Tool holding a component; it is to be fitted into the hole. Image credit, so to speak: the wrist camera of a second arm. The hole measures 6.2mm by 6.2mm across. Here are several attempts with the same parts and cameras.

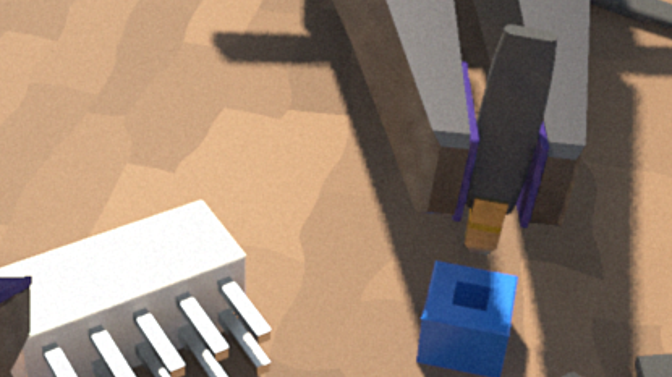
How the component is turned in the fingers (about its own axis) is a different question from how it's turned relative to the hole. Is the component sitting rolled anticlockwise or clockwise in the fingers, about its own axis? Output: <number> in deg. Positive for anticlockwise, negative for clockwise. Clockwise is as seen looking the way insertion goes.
-8
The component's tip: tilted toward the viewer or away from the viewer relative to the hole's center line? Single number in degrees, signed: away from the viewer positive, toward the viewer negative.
-3
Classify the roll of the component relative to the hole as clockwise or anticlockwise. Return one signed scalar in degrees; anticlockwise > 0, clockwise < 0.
+5
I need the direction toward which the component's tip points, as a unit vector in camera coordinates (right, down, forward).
[-0.13, 0.81, 0.58]

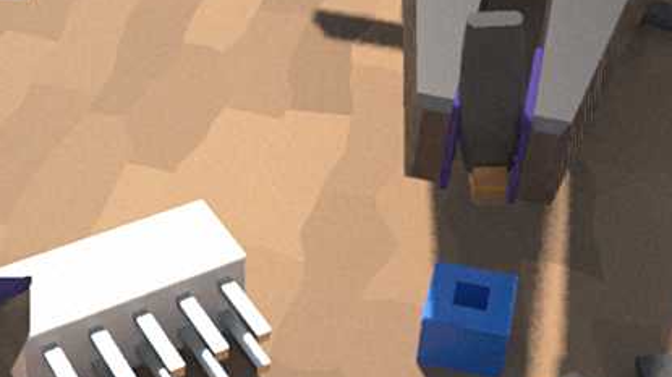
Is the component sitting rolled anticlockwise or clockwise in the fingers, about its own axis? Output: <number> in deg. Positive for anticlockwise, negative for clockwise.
+13
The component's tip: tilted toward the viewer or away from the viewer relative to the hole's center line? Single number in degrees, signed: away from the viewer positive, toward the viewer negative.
+13
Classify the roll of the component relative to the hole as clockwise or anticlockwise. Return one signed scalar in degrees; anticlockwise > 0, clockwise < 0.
+12
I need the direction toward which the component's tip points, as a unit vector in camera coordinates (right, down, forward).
[0.06, 0.64, 0.76]

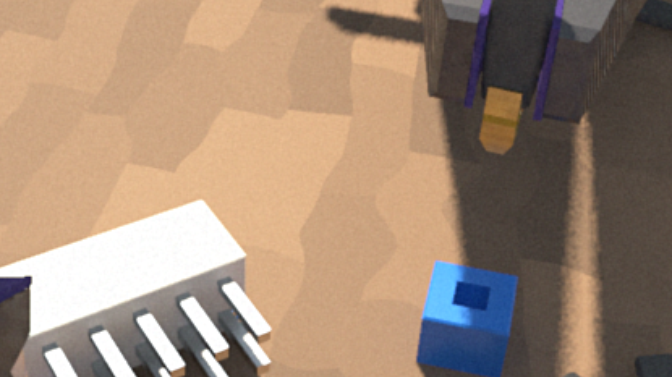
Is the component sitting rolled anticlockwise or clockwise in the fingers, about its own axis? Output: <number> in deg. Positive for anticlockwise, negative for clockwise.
-5
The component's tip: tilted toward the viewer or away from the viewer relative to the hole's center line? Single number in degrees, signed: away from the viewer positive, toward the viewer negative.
-8
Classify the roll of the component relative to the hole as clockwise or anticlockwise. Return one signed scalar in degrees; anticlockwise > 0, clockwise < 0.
-5
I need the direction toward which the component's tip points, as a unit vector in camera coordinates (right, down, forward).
[-0.10, 0.86, 0.50]

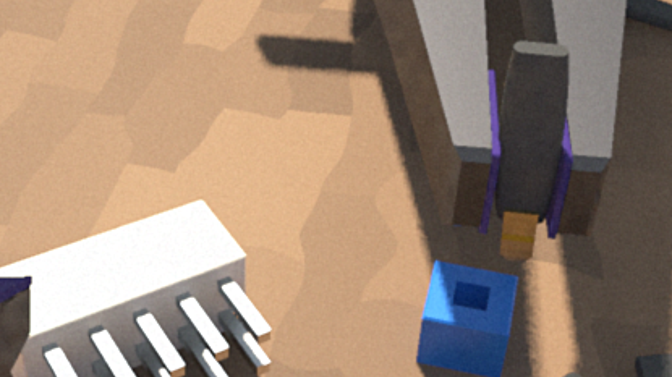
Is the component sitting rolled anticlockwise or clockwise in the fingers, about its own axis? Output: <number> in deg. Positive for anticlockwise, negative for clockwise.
-7
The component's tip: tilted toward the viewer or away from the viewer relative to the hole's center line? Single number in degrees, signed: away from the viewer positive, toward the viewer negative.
+2
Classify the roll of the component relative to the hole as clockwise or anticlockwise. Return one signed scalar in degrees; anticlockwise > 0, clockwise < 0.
+3
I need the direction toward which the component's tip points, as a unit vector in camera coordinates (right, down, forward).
[0.00, 0.77, 0.64]
